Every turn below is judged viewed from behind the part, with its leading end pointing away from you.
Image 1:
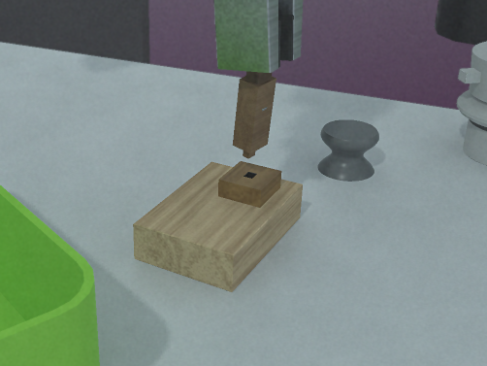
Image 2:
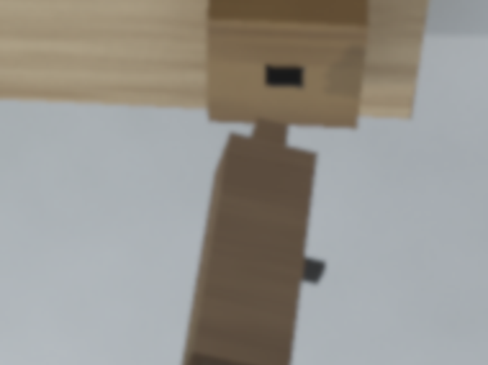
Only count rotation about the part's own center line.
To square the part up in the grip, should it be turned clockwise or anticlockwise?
anticlockwise

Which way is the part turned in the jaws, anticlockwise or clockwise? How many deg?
12° clockwise

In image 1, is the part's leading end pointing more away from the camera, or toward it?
away
